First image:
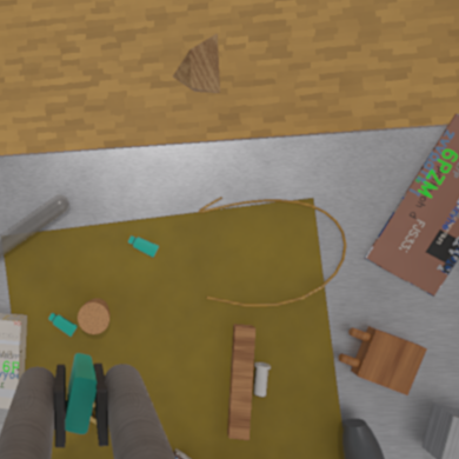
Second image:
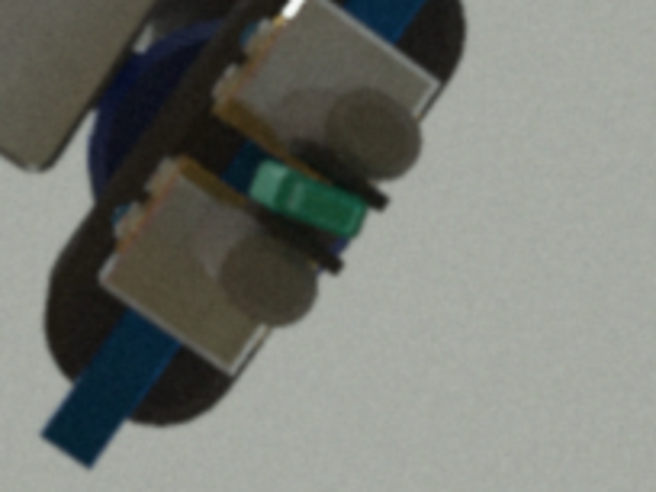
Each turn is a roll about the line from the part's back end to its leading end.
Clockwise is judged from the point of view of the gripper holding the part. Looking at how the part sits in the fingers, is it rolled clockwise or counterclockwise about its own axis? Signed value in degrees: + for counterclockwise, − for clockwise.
-14
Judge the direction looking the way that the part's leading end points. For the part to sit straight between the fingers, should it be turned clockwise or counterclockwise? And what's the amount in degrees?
counterclockwise, 14 degrees
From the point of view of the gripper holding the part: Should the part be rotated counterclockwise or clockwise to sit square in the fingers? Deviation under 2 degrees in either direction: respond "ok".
counterclockwise
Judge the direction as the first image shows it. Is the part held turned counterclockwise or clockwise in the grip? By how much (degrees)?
clockwise, 14 degrees
